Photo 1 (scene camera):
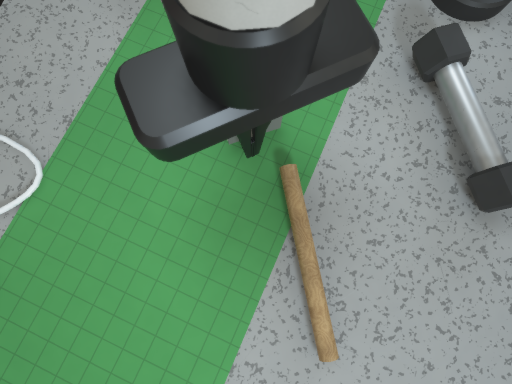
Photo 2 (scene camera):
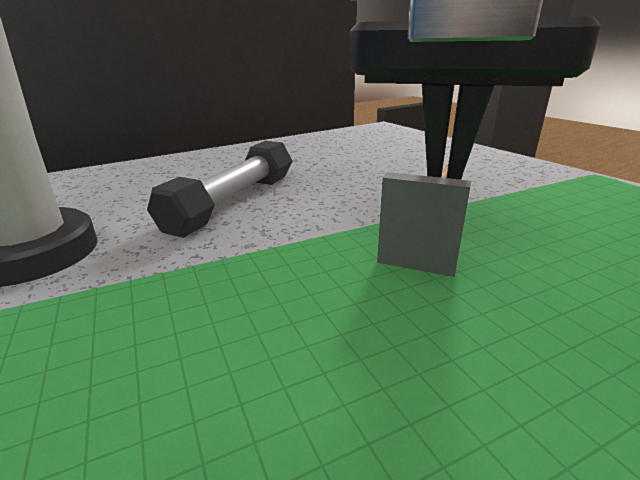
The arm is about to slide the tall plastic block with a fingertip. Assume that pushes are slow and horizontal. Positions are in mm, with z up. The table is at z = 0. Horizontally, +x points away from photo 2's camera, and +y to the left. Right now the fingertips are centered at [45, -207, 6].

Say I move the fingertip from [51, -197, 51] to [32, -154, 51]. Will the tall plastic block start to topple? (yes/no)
yes

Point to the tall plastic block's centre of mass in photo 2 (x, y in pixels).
[420, 224]
